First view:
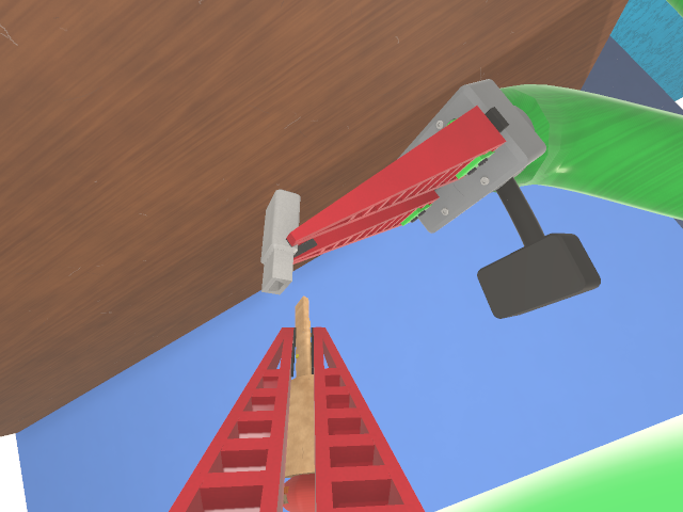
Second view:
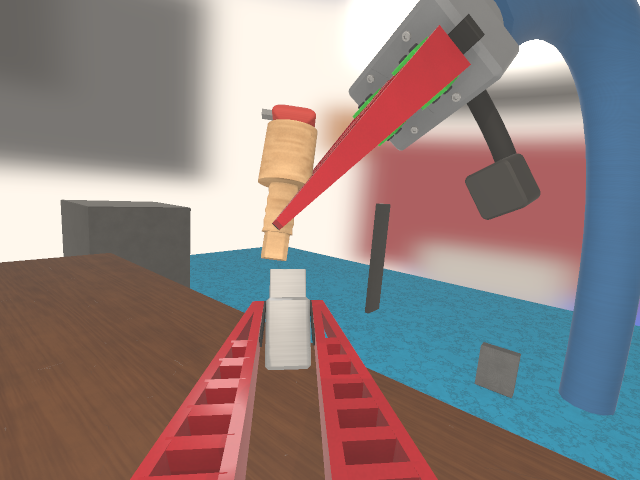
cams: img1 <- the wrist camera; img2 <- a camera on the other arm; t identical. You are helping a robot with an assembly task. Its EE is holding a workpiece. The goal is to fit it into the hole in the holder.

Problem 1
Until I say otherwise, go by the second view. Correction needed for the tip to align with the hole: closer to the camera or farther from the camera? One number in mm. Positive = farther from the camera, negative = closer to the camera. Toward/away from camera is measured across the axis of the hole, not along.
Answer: 13
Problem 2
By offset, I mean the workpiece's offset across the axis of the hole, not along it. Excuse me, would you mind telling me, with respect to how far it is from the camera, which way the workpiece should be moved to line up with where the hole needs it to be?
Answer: Farther from the camera
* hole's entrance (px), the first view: (276,286)
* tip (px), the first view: (302,301)
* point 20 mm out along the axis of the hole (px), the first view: (272,337)
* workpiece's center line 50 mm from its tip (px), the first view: (304,434)
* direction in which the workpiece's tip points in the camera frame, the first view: [-0.08, -0.83, 0.55]
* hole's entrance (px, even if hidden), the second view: (288,270)
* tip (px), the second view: (273,258)
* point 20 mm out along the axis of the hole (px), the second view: (287,228)
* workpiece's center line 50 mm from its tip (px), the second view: (289,150)
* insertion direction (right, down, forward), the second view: [0.03, 0.96, -0.27]
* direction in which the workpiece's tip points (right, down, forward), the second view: [-0.11, 0.96, -0.27]
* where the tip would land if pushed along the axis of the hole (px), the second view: (273,264)
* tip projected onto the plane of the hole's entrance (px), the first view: (302,296)
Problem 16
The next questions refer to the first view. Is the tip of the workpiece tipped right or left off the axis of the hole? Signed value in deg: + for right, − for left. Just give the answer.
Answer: -3
